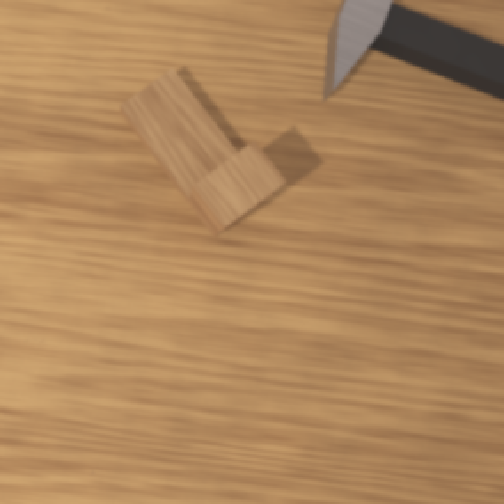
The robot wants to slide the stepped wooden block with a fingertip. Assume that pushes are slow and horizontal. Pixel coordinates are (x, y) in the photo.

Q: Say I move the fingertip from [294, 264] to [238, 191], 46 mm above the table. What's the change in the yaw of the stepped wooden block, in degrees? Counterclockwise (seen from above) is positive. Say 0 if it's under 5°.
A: 0
